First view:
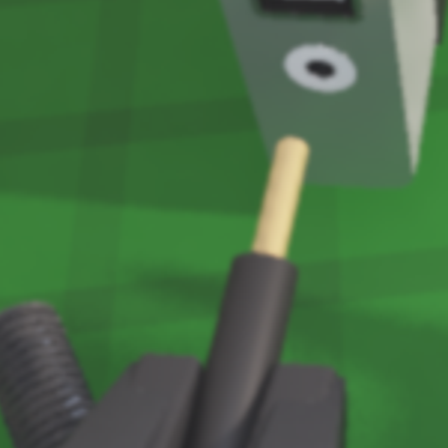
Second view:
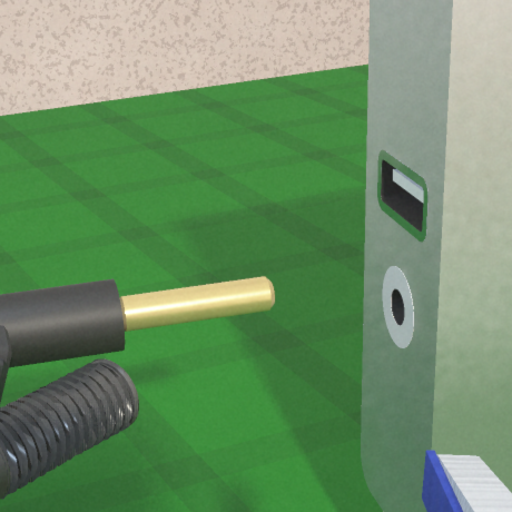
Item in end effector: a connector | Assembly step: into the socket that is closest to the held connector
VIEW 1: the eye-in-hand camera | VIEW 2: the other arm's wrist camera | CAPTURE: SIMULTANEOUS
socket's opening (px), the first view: (320, 69)
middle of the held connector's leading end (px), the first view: (293, 144)
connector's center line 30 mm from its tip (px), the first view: (243, 362)
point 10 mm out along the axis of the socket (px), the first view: (307, 126)
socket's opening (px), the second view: (397, 307)
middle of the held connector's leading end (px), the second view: (271, 292)
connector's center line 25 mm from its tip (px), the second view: (56, 323)
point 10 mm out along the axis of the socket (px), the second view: (318, 317)
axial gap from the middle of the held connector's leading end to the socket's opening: 15.6 mm
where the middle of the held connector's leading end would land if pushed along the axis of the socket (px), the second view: (398, 277)
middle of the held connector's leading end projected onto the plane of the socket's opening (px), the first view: (315, 51)
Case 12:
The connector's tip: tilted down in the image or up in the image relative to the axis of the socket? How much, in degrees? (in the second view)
up, 1 degree
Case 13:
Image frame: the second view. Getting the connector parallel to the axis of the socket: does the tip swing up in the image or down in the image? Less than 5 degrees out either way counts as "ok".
ok
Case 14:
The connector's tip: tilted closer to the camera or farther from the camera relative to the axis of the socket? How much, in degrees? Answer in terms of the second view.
0 degrees
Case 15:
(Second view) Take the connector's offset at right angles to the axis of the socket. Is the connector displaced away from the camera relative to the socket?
No
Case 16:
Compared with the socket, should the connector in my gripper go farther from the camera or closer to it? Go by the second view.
It should go farther from the camera.
